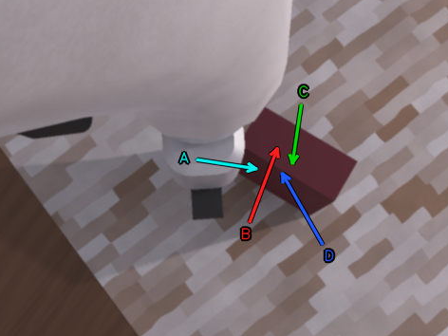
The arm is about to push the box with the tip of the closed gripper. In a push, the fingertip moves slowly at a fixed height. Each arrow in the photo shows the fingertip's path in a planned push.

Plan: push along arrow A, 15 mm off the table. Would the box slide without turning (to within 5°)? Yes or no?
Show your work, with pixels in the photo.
The push goes from (197, 159) to (255, 168).
In the photo, it goes mostly right.
The center of mass is at (288, 166). Projected to the push's height, it's at (282, 173).
The push's line passes through the center of mass.
Pushing right, through the center of mass, slides it with almost no turn.
Answer: Yes
